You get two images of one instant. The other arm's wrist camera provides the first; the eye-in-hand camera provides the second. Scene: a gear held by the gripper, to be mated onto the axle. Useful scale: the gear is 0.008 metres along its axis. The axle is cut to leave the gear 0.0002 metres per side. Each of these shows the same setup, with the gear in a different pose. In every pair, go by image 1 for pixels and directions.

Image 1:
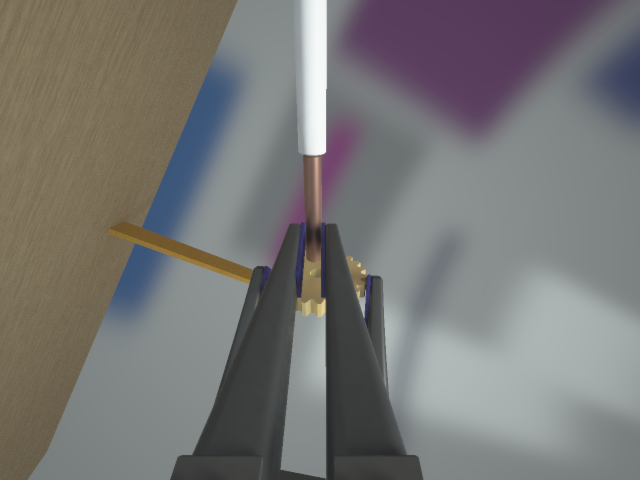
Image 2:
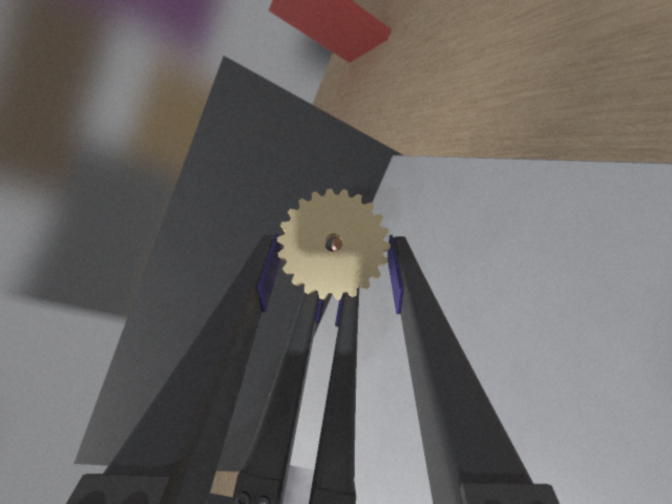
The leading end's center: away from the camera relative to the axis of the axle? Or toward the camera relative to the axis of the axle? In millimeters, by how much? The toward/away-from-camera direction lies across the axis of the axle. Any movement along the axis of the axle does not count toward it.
Toward, 3 mm

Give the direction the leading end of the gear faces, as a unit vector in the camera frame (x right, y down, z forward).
[0.00, -0.89, -0.45]

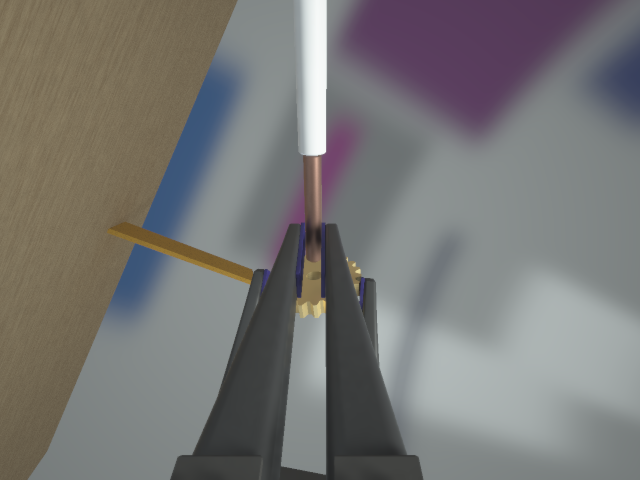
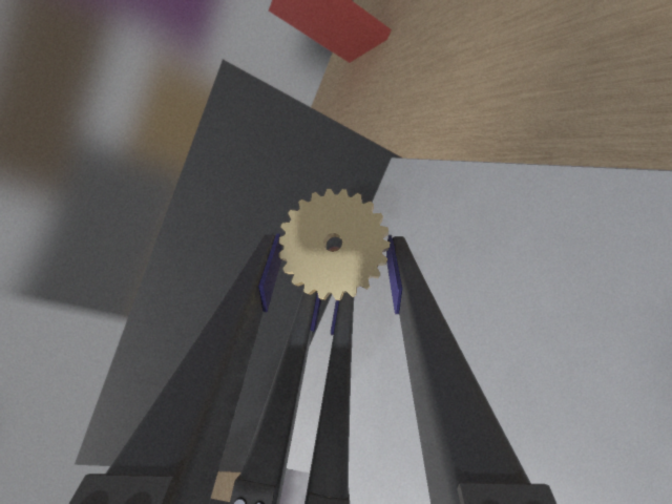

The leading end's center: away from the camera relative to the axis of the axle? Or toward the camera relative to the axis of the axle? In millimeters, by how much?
Away, 2 mm

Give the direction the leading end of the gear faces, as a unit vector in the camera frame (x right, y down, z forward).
[-0.09, -0.89, -0.45]

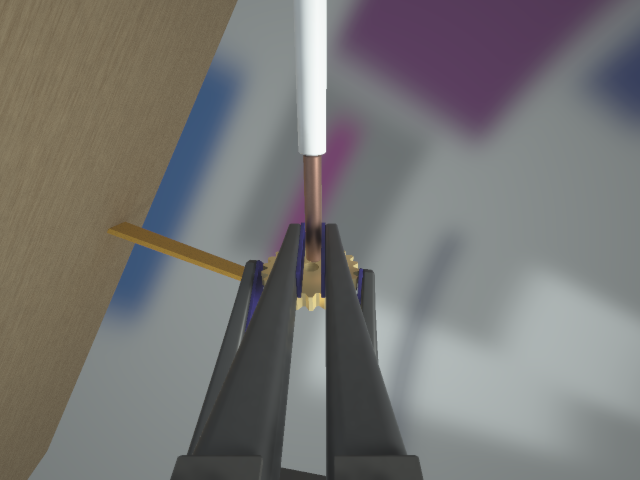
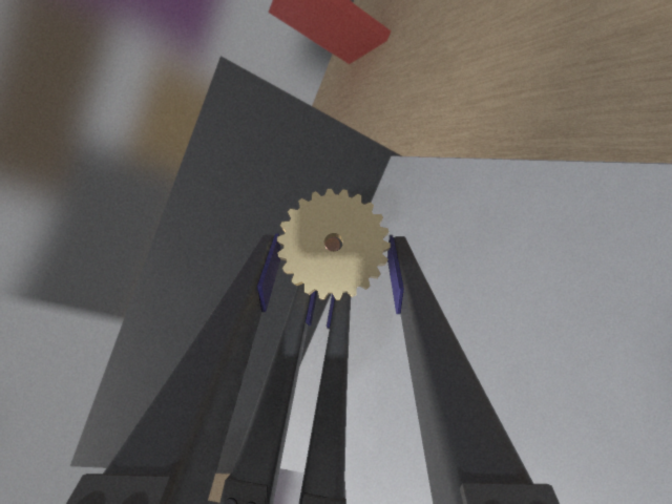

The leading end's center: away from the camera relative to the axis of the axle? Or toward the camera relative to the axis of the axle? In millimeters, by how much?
Toward, 1 mm

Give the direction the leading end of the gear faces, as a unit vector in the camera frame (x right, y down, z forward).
[0.00, -0.89, -0.46]

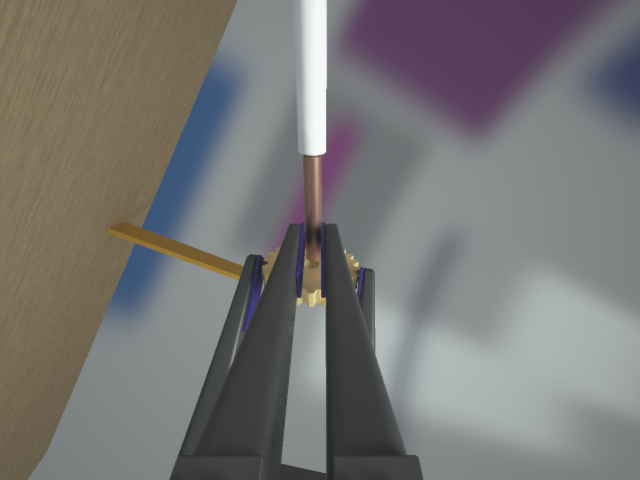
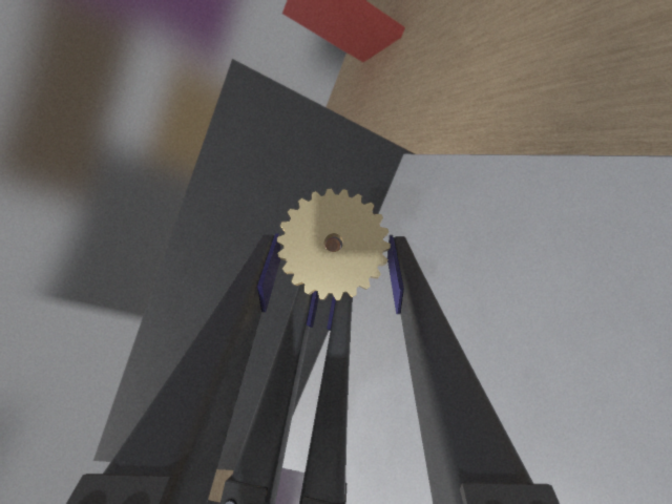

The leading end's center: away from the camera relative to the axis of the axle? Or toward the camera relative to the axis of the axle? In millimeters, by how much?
0 mm

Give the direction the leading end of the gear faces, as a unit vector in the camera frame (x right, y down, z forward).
[0.05, -0.89, -0.46]

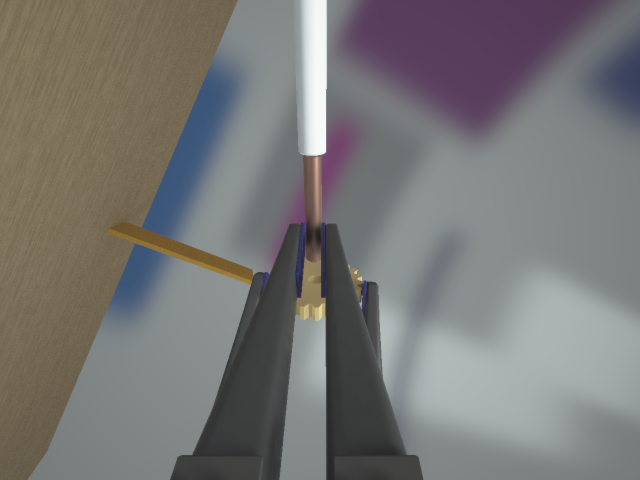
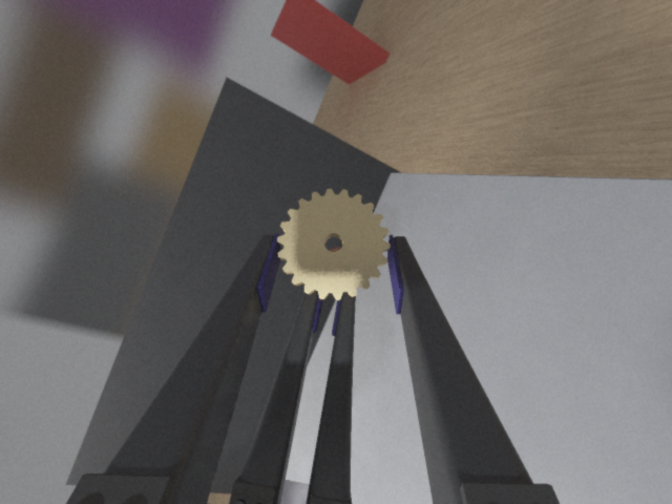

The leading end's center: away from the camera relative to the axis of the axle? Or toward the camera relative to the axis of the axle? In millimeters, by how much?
Away, 1 mm

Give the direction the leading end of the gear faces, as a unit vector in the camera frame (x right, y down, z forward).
[0.01, -0.91, -0.40]
